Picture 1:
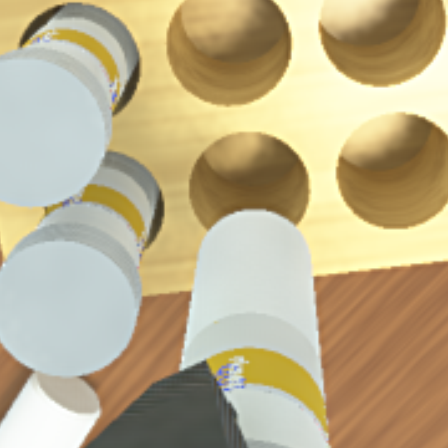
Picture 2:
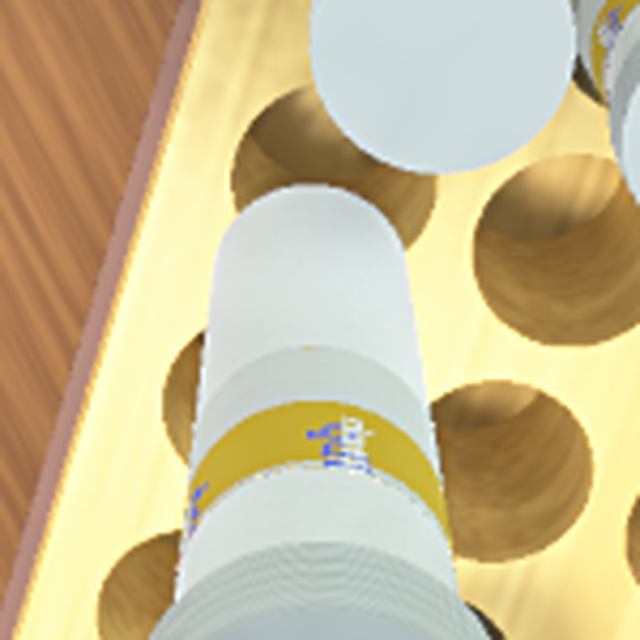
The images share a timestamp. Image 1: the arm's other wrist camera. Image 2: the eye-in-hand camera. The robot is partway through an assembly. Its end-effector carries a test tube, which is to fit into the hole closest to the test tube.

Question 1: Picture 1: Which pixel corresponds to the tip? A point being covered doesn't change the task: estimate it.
x=254, y=260
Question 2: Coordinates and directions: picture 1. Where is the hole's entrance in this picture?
x=249, y=190
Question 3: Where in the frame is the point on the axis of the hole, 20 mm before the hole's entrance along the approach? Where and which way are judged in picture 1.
x=247, y=233
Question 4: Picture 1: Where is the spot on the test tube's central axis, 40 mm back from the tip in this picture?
x=250, y=397
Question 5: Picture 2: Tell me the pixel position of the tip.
x=310, y=273
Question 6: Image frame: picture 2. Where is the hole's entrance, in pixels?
x=334, y=182
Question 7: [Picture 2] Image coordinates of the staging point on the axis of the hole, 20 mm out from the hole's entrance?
x=338, y=253
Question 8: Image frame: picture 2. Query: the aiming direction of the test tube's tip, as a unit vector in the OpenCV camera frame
[0.01, -0.27, 0.96]
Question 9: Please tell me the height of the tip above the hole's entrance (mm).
25.1 mm
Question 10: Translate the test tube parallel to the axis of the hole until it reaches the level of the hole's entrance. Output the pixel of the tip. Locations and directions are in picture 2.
x=308, y=182
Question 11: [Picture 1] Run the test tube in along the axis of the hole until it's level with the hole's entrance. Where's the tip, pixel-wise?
x=256, y=203
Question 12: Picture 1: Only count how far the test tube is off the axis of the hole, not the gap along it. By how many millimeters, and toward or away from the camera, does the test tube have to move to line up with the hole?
2.2 mm toward the camera.
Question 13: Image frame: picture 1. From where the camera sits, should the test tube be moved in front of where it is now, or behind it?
in front
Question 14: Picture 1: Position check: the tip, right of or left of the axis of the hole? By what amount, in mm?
right, 1.1 mm
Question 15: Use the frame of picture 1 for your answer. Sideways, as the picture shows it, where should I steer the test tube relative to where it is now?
Further left
